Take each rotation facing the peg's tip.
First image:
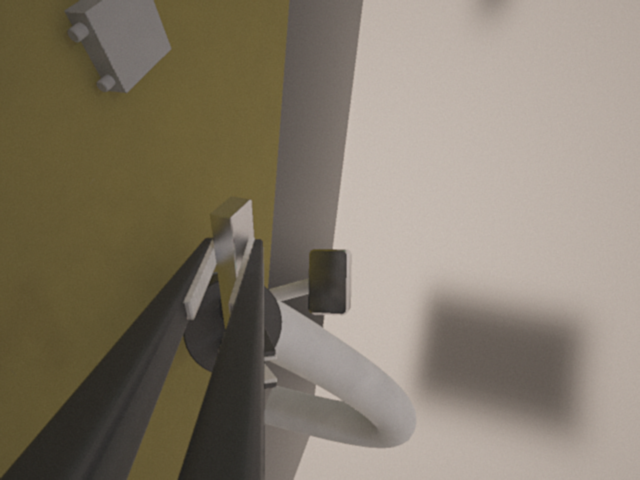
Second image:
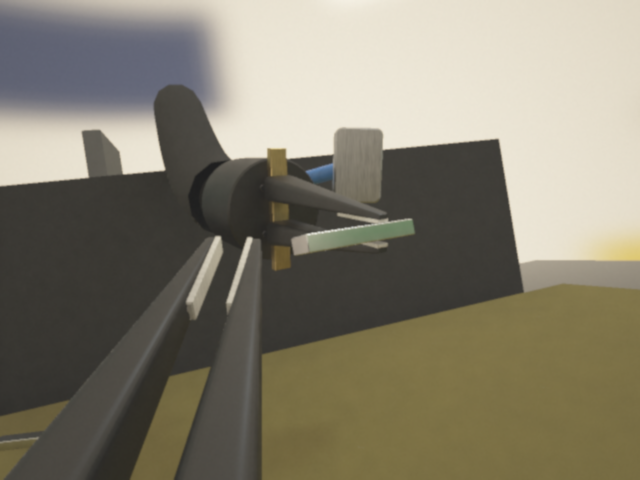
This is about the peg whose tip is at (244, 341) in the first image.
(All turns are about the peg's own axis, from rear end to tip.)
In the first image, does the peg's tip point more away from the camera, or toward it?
away

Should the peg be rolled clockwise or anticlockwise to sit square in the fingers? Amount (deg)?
clockwise, 17°

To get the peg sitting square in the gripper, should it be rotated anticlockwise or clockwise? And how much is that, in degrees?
clockwise, 17°
